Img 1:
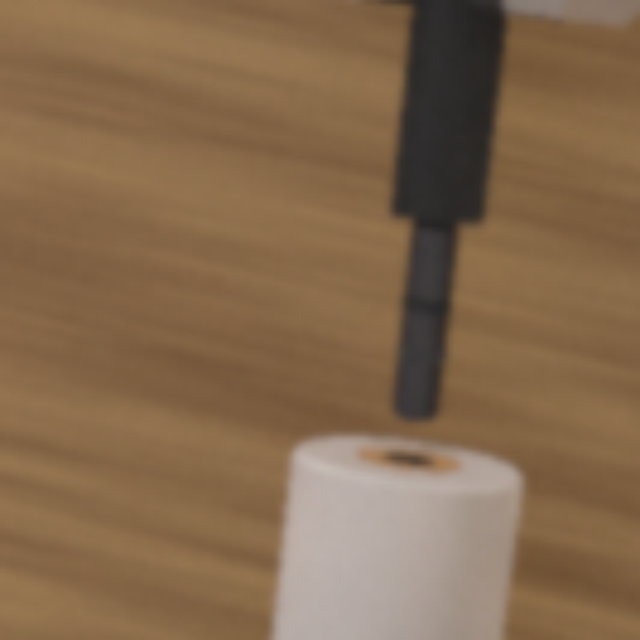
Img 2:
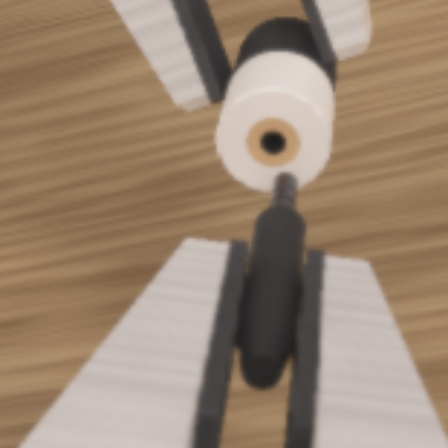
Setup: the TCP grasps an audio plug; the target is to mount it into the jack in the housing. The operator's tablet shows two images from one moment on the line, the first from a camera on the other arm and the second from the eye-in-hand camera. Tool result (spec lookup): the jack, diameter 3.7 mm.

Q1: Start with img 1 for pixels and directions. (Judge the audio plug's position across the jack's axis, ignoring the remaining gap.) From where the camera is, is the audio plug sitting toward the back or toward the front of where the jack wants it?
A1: back
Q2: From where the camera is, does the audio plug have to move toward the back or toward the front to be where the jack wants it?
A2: front
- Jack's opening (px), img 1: [408, 459]
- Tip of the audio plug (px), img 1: [414, 419]
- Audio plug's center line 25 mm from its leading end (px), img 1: [455, 56]
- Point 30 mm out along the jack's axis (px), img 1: [463, 8]
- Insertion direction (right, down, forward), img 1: [-0.11, 0.96, 0.24]
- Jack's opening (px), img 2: [273, 142]
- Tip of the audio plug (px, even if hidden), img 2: [286, 181]
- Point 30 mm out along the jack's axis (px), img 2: [254, 246]
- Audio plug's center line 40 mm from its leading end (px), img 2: [265, 337]
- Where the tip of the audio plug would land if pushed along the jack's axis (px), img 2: [287, 175]
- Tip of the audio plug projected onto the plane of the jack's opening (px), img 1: [410, 446]
